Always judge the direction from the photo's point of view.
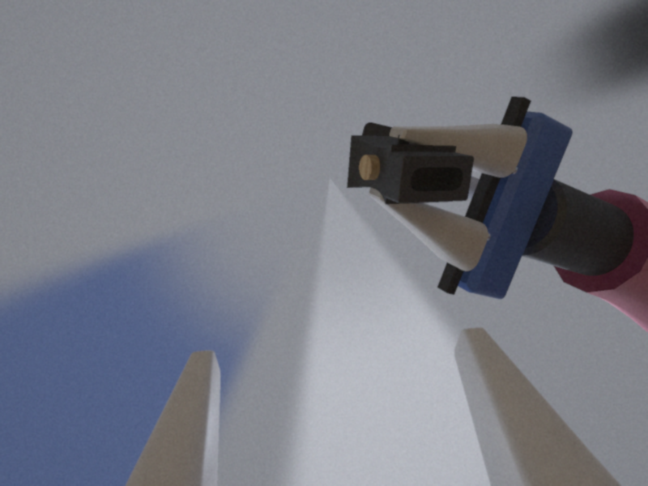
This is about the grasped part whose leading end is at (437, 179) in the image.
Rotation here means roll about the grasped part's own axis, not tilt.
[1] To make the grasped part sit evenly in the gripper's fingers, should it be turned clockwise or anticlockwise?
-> clockwise
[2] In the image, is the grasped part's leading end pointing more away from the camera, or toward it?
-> toward
